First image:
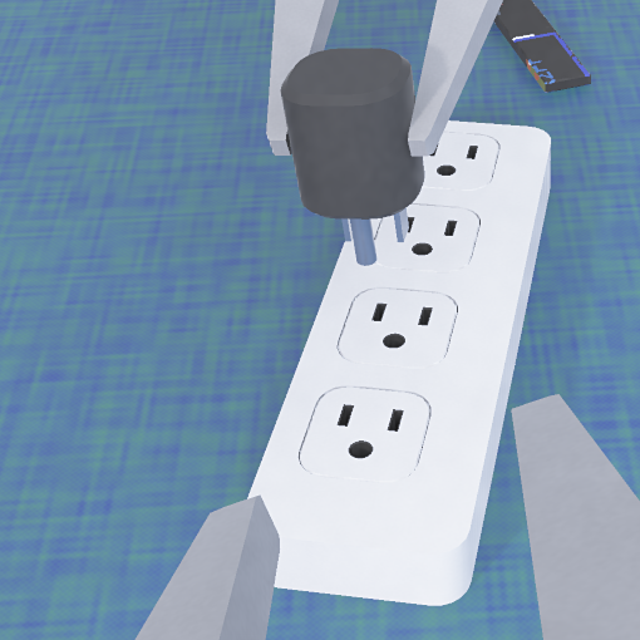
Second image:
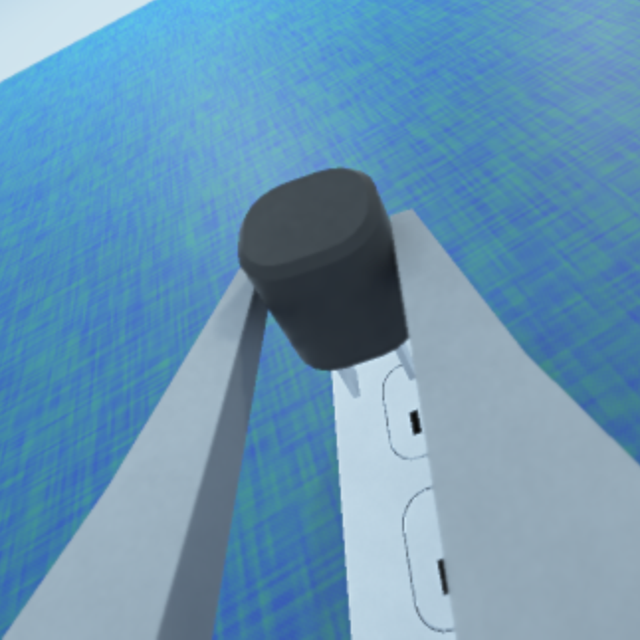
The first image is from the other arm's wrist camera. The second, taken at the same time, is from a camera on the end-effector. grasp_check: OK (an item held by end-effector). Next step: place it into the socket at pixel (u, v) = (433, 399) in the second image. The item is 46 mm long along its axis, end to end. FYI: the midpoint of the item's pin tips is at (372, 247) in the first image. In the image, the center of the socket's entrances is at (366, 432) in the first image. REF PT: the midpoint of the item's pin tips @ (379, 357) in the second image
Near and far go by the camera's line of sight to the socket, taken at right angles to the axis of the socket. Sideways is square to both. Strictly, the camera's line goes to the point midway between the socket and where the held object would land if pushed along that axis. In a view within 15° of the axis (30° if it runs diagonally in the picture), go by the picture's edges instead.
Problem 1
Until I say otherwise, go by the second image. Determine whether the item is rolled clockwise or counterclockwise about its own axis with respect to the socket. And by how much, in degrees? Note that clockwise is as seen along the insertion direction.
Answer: 0°
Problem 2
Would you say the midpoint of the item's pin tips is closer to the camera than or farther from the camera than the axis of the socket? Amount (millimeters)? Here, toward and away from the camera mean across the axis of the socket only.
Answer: Closer, 17.2 mm
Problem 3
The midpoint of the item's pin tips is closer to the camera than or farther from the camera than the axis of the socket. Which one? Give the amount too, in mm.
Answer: Closer, 17.2 mm
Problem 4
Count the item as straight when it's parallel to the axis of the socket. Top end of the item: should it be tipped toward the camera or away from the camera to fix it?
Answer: away
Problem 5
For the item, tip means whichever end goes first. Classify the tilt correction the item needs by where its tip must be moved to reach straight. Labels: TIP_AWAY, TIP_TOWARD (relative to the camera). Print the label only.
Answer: TIP_TOWARD
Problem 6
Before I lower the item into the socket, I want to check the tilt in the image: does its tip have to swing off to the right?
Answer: Yes
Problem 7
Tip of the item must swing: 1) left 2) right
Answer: 2
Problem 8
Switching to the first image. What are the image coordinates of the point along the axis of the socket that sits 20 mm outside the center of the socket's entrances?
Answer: (360, 372)
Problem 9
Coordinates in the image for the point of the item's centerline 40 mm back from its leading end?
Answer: (349, 95)
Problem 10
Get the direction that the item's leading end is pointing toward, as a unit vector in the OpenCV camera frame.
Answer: [0.08, 0.81, 0.58]
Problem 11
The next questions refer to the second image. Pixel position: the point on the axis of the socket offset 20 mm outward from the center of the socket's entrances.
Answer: (407, 356)
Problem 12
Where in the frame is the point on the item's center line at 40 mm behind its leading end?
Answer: (315, 235)
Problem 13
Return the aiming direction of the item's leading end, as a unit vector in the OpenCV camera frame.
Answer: [0.31, 0.75, 0.59]
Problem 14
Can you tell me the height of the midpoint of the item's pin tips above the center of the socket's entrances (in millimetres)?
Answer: 43.5 mm
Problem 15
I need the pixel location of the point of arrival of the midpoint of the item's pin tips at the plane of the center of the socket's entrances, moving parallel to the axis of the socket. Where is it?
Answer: (444, 458)
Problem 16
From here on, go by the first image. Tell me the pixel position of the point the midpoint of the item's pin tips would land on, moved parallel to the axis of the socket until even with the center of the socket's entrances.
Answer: (383, 382)
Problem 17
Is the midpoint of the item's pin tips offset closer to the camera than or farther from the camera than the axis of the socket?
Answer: Farther
